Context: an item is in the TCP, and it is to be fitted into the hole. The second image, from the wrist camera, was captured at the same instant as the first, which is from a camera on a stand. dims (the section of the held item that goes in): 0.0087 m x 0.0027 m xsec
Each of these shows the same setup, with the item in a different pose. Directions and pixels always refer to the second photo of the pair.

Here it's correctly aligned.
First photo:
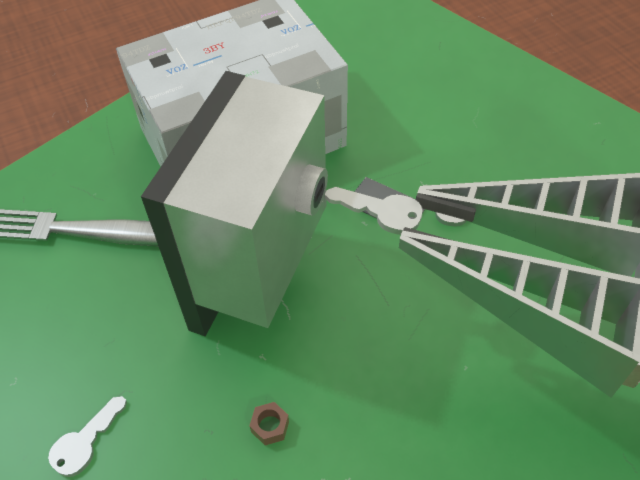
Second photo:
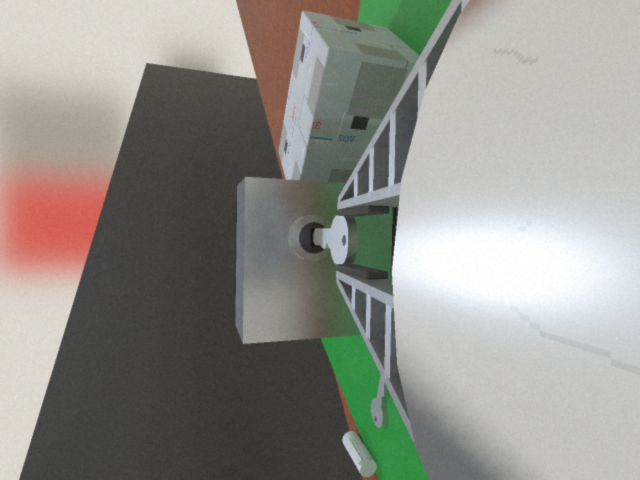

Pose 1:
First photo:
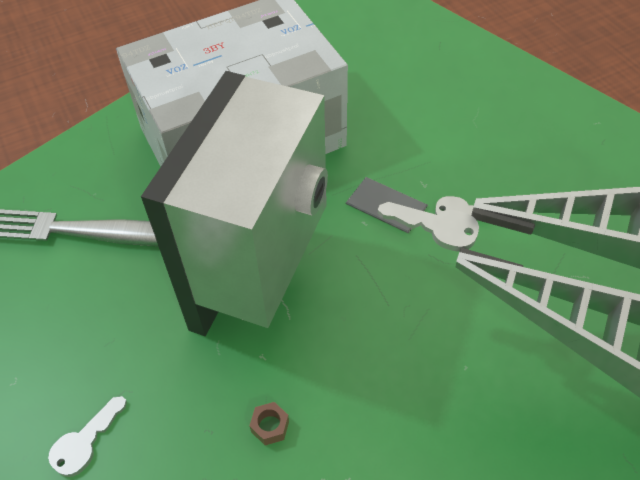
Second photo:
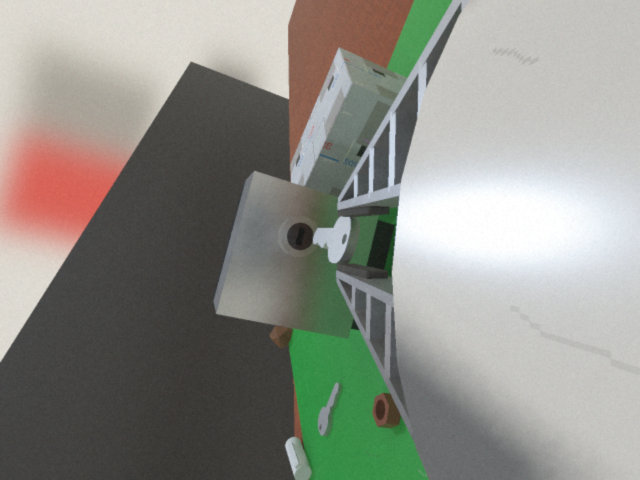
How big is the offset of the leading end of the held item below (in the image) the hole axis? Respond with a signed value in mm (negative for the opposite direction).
0.2
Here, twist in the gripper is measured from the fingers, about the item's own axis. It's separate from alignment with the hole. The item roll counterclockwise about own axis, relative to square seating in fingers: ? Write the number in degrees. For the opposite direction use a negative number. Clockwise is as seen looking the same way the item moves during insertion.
-13.9

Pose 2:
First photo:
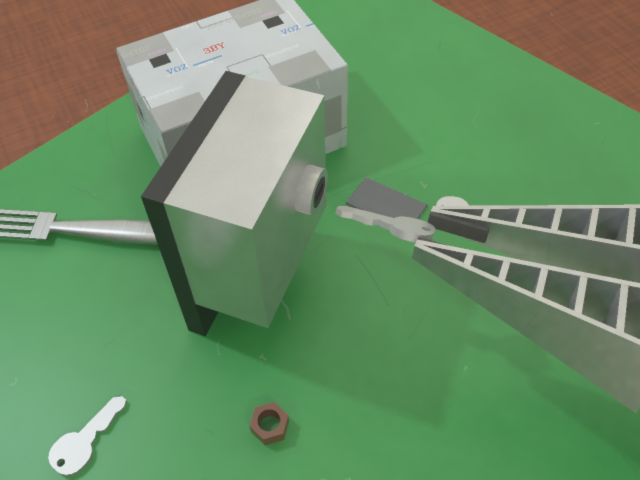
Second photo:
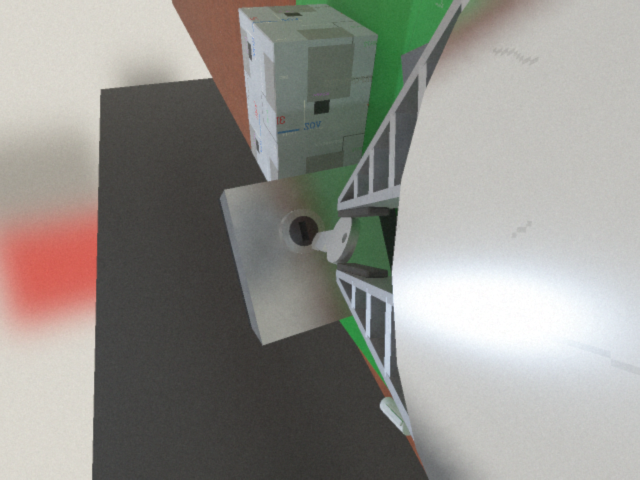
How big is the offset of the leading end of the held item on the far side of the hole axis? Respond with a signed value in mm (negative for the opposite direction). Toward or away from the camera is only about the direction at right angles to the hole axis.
2.1
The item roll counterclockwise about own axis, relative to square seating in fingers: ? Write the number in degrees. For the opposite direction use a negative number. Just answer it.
-18.2
